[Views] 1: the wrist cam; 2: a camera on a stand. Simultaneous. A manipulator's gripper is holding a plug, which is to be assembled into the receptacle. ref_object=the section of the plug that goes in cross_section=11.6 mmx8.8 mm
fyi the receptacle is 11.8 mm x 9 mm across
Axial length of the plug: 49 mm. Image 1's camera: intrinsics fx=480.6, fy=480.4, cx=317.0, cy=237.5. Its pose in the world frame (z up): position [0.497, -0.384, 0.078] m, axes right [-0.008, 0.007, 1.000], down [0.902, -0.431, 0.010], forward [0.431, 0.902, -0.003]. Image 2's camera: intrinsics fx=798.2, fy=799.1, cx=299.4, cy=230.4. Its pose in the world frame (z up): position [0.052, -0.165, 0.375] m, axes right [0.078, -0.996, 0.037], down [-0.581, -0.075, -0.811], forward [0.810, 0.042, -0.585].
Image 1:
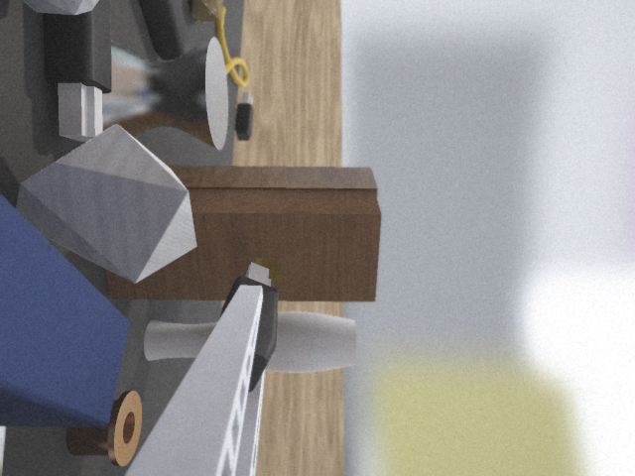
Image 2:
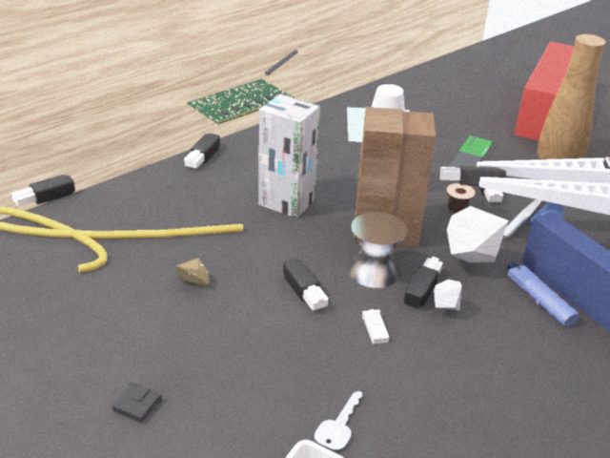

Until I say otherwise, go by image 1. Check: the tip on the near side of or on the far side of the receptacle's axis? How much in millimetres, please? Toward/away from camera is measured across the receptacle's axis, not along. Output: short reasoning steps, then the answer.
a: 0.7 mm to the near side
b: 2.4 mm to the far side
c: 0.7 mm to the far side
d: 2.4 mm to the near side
Image 1: tip at (253, 279), receptacle at (265, 272)
Image 2: tip at (440, 174), receptacle at (426, 168)
Let g be the gap along the axis, d the offset away from image 1's camera, and s the offset to the right in image 1
s ≈ -3.6 mm
In image 1 it looks 3.1 mm out along the axis: 0.5 g + 0.86 d + 0.02 s = 3.1
In image 2 it looks 10.5 mm out along the axis: 0.99 g - 0.1 d + 0.03 s = 10.5
Solving: g = 10.5 mm, d = -2.4 mm
Final answer: d
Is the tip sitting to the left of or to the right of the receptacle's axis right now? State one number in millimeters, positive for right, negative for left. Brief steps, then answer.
Tip at (253, 279), receptacle at (265, 272)
Gap along the axis ≈ 10.4 mm
Pushed straight in, it lands at (257, 264)
Its miss has a component of 10.0 px left
Scale that way ≈ 2.78 px/mm
Offset = 10.0 / 2.78 = 3.6 mm
Final answer: -3.6
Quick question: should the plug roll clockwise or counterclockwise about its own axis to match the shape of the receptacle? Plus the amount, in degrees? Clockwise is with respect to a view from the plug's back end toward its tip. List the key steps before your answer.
Across its tip, its midline runs from (241, 274) to (265, 283)
Matched to the receptacle, that would run from (240, 279) to (266, 279)
So it's rolled about 25° clockwise
Final answer: Counterclockwise, 25°
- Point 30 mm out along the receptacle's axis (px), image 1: (255, 320)
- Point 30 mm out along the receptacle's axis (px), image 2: (466, 170)
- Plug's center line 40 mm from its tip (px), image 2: (493, 177)
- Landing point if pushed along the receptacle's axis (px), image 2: (426, 173)
